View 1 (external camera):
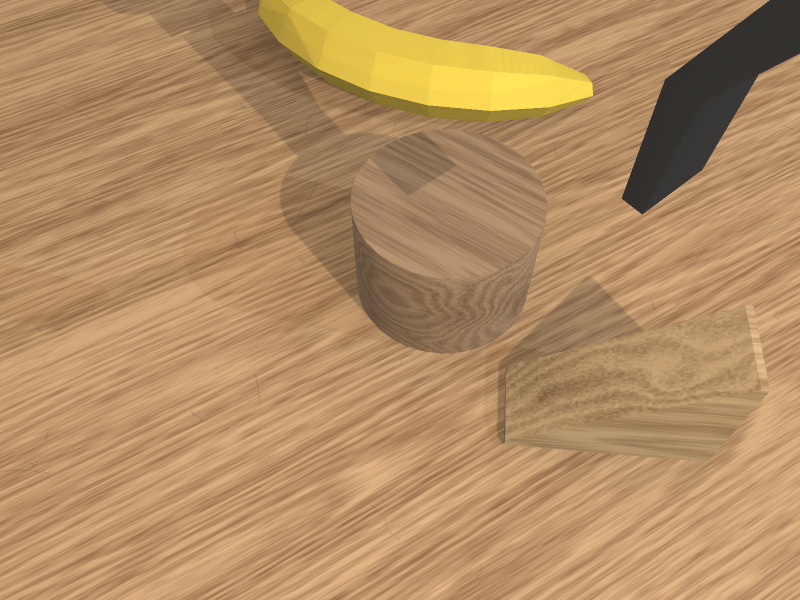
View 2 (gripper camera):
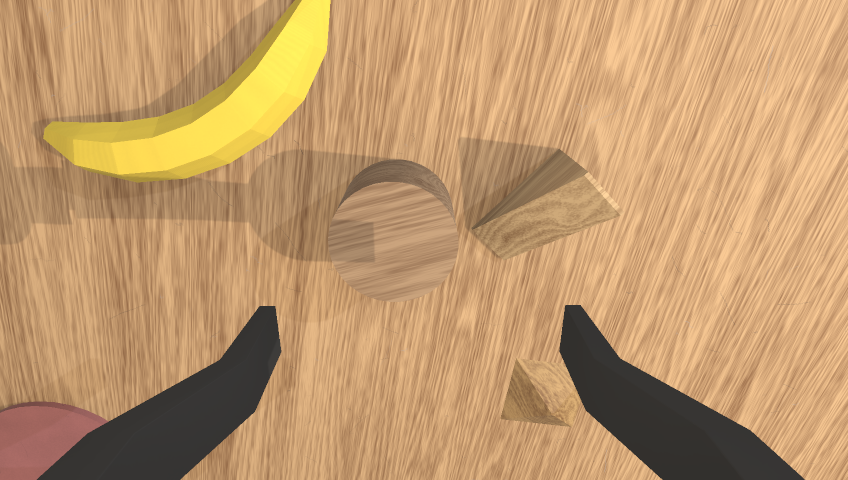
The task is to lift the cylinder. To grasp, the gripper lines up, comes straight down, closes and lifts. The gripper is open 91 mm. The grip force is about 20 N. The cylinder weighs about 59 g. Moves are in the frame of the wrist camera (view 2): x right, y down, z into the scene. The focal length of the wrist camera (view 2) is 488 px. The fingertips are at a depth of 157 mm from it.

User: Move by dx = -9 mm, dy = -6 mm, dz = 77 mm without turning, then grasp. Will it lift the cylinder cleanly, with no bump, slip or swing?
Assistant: No.

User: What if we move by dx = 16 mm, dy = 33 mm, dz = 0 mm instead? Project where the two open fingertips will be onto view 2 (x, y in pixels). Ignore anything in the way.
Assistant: [328, 431] and [611, 430]

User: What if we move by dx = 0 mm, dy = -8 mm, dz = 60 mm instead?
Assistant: [318, 287] and [523, 287]
